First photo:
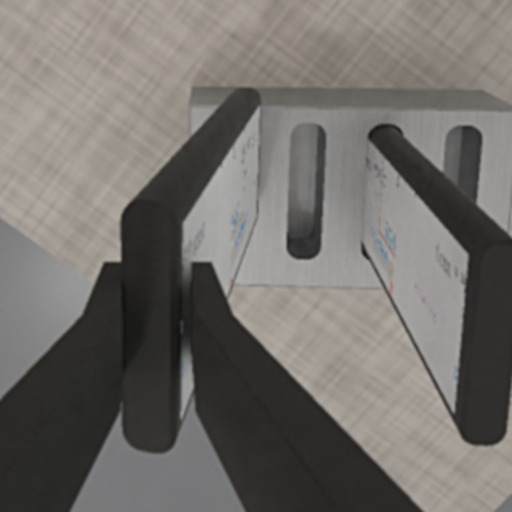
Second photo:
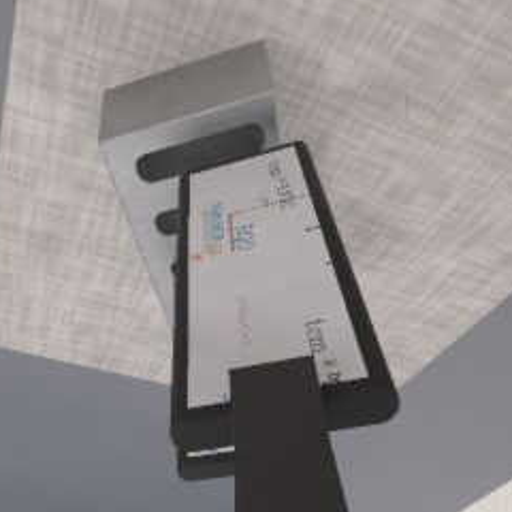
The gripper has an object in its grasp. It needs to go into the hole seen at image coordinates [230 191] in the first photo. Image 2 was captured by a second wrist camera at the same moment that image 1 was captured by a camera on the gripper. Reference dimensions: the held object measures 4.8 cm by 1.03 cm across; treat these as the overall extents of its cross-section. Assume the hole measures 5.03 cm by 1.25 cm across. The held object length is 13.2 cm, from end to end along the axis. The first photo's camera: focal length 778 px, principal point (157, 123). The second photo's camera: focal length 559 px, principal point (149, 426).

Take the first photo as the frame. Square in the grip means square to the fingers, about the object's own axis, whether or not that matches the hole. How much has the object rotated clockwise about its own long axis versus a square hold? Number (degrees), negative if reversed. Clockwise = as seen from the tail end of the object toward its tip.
0.1
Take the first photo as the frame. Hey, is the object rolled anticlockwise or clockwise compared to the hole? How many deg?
0.0 deg
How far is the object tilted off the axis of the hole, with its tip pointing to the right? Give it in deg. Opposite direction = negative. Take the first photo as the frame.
9.5
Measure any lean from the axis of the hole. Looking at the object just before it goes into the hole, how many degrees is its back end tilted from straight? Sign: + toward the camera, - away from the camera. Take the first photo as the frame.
+1.9°
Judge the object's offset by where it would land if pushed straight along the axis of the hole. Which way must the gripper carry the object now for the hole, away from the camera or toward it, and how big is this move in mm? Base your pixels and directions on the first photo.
Away from the camera, 14 mm.
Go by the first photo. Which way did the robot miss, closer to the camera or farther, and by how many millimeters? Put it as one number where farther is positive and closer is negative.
-14 mm
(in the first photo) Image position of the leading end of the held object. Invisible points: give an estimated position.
(244, 157)
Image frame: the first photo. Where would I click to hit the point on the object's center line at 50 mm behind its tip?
(221, 199)
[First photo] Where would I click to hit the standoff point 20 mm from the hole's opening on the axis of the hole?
(232, 209)
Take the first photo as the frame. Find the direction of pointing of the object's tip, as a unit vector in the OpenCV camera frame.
[0.23, -0.19, 0.95]
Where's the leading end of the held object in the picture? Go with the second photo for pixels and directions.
(242, 169)
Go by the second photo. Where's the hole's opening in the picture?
(199, 154)
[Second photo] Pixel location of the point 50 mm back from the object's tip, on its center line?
(252, 235)
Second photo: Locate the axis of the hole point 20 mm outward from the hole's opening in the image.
(201, 185)
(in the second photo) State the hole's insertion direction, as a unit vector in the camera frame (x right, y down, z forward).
[0.01, -0.83, 0.55]
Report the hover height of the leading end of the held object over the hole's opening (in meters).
0.010 m
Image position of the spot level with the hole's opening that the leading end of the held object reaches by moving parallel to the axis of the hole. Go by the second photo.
(240, 153)
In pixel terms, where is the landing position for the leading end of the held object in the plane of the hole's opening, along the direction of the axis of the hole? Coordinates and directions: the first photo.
(243, 149)
